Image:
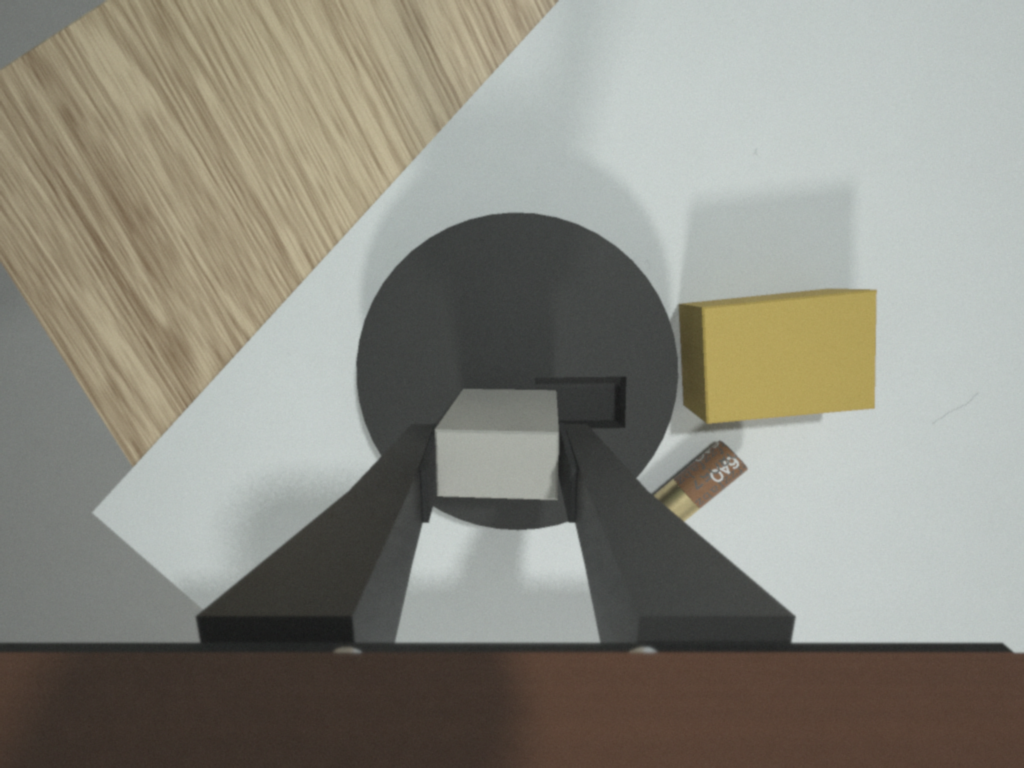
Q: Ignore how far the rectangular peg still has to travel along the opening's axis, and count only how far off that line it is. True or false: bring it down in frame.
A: False
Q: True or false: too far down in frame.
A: True
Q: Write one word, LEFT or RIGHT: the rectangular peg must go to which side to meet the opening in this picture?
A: RIGHT
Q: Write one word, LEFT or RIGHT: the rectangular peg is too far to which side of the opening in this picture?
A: LEFT
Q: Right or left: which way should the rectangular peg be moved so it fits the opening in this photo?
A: right
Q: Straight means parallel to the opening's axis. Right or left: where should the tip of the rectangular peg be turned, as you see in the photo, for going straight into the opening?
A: left
